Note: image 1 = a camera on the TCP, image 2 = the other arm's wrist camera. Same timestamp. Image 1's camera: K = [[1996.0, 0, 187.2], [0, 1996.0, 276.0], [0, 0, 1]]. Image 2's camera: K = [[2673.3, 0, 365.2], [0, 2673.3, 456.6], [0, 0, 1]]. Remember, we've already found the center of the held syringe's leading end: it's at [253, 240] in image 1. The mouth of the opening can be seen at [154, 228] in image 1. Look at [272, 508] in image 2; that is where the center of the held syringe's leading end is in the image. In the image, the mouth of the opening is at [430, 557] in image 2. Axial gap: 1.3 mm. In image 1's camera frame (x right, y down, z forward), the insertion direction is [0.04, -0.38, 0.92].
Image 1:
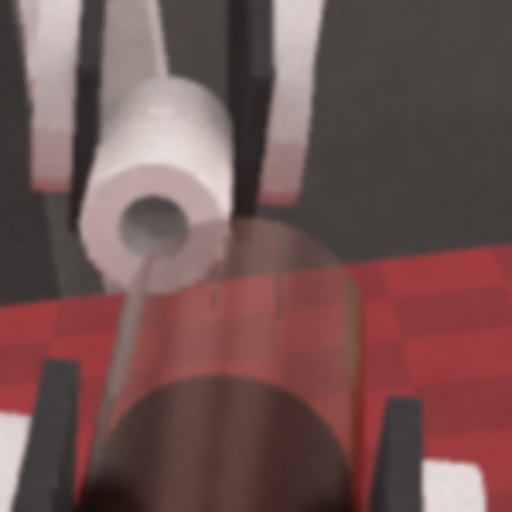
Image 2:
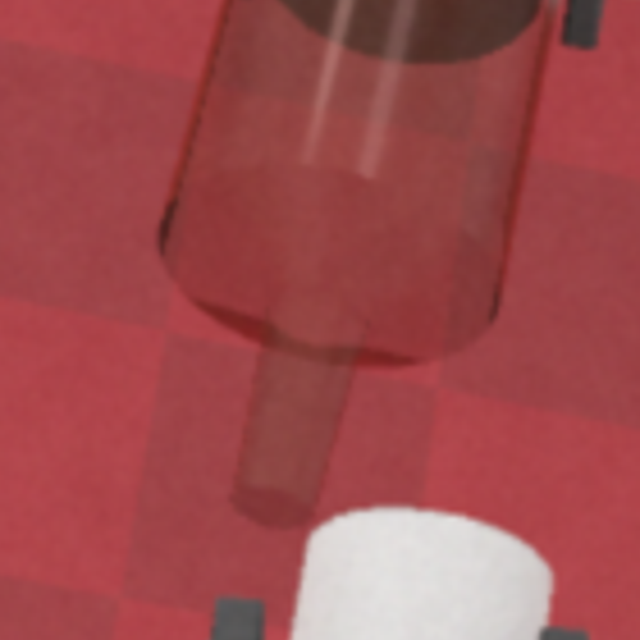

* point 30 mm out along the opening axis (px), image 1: [128, 380]
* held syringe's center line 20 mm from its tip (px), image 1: [238, 361]
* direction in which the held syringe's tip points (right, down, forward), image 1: [0.08, -0.47, 0.88]
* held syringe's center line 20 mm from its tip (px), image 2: [346, 194]
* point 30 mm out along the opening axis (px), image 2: [510, 61]
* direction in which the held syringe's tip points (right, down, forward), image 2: [-0.19, 0.85, -0.49]
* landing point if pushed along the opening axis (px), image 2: [268, 531]
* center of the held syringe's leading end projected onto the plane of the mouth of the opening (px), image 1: [253, 234]
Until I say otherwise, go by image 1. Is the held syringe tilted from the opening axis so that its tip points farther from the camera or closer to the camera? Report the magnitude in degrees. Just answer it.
5.9° closer
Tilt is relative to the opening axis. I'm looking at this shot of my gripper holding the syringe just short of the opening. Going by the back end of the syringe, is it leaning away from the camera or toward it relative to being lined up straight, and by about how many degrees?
Away from the camera, 5.9°
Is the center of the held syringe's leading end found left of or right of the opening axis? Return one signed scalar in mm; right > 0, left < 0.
8
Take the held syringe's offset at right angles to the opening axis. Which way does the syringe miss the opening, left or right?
right
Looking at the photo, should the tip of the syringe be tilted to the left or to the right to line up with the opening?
To the left.
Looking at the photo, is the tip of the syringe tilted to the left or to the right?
To the right.
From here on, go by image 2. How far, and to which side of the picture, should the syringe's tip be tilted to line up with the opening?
2.2° to the right
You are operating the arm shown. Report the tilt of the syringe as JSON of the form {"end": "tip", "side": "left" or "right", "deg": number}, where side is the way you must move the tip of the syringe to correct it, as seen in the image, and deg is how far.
{"end": "tip", "side": "right", "deg": 2.2}
